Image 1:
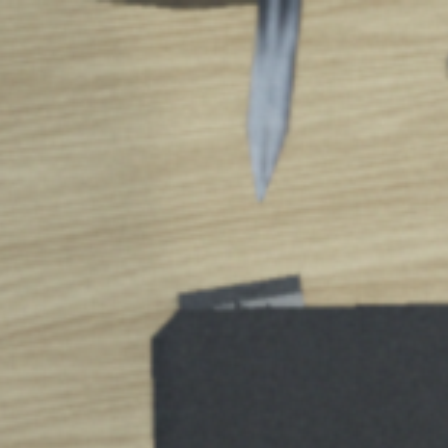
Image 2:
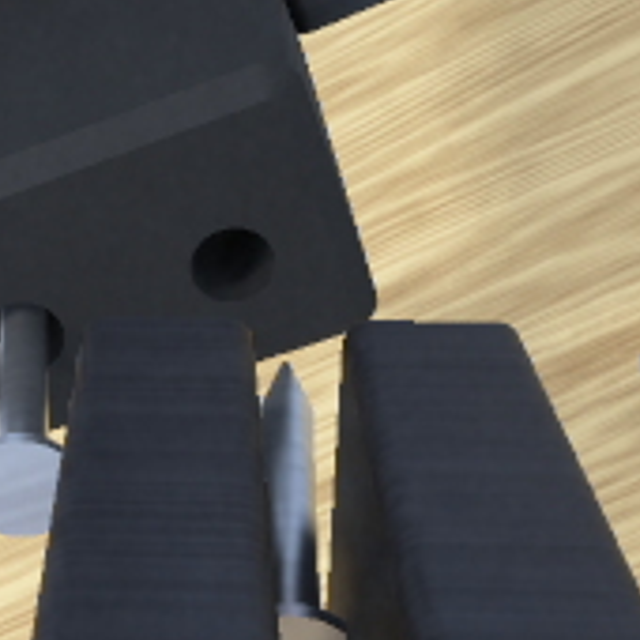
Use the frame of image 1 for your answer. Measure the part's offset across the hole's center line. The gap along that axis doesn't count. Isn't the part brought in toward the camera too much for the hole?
No

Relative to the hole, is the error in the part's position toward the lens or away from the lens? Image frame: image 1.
Away from the lens

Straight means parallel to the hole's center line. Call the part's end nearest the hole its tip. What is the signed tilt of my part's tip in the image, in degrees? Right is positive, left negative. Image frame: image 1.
-7°

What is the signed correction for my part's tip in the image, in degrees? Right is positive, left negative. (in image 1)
7°

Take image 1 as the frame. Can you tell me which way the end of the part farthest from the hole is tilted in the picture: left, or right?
Right

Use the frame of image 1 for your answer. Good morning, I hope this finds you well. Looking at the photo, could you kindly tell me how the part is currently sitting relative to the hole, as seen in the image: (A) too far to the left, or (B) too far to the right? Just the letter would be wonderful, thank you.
A
